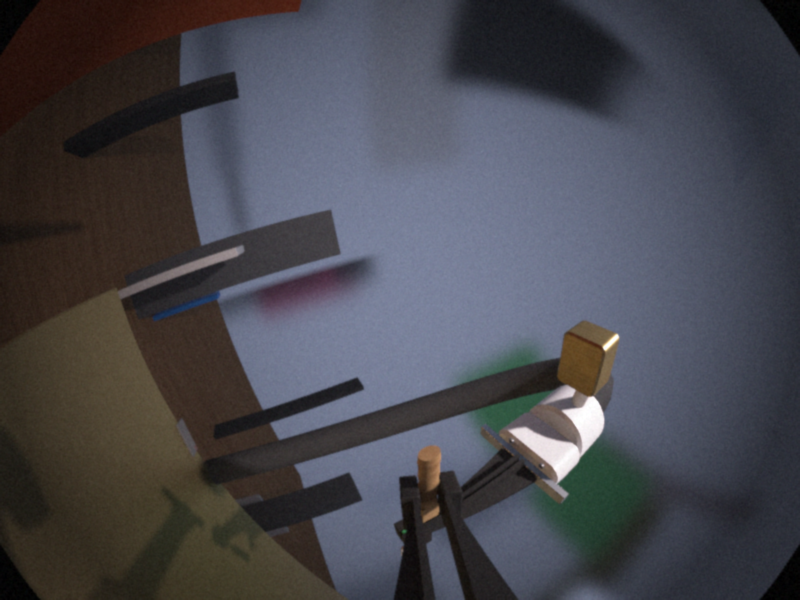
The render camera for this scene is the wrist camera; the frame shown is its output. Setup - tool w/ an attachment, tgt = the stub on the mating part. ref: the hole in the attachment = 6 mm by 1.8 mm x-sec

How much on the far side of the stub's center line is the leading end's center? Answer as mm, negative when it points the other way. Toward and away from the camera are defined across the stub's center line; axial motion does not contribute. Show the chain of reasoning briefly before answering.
Leading end at (427,514), stub at (406,529)
Gap along the axis ≈ 27.3 mm
Pushed straight on, it lands at (427,530)
Its miss has a component of 1.8 px toward the camera
Scale that way ≈ 1.32 px/mm
Offset = 1.8 / 1.32 = 1.4 mm
Answer: -1.4
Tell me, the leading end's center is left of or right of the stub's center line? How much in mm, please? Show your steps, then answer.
Leading end at (427,514), stub at (406,529)
Gap along the axis ≈ 27.3 mm
Pushed straight on, it lands at (427,530)
Its miss has a component of 20.8 px right
Scale that way ≈ 1.57 px/mm
Offset = 20.8 / 1.57 = 13.2 mm
Answer: Right, 13.2 mm
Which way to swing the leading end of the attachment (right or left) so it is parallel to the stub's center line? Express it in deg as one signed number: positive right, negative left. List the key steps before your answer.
Leading end at (427,514)
50 mm back along its center line: (428,471)
If it were straight, that would be at (428,471)
The difference has a component of 0.0 px left
At about 2.25 px/mm, that's 0.0 / 2.25 = 0.0 mm
Its rear end leans asin(0.0 / 50) = 0° that way
Answer: 0
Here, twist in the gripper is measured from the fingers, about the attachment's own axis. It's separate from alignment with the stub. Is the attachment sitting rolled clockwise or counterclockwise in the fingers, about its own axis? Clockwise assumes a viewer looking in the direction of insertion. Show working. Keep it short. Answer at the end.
Across its leading end, its midline runs from (419,519) to (435,510)
Square in the fingers, that would run from (418,515) to (437,513)
So it's rolled about 25° counterclockwise
Answer: Counterclockwise
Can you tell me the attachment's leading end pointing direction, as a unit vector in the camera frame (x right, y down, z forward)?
[0.06, 0.91, 0.40]
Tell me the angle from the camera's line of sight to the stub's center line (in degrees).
21°
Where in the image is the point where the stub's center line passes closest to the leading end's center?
(404,514)
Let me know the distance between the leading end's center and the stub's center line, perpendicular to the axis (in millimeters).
13.3 mm
